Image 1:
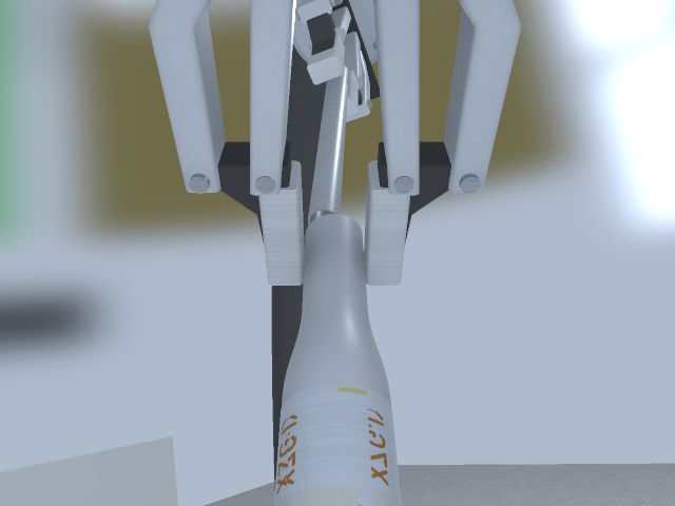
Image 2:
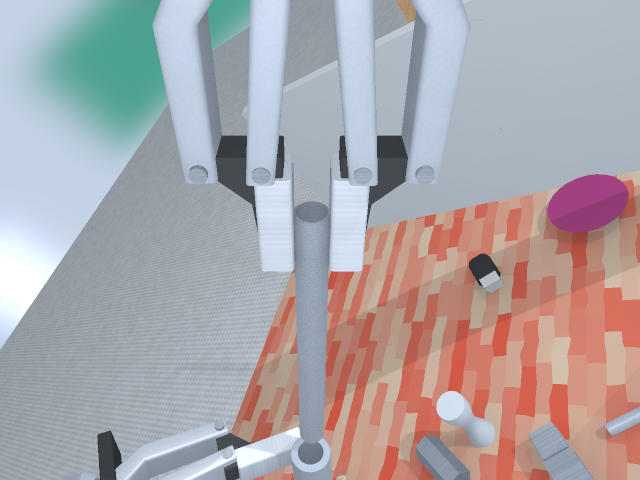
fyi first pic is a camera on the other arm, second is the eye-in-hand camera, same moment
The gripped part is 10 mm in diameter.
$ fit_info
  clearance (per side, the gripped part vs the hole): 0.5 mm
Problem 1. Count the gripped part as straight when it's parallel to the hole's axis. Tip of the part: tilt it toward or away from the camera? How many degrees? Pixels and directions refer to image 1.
Away, 2°
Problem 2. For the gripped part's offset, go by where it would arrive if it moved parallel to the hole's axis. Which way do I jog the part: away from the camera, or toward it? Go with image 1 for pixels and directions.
toward
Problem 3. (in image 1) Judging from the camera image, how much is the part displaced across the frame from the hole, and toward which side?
3 mm toward the left
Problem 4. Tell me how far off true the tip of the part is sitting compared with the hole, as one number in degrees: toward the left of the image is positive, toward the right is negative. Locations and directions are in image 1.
3°
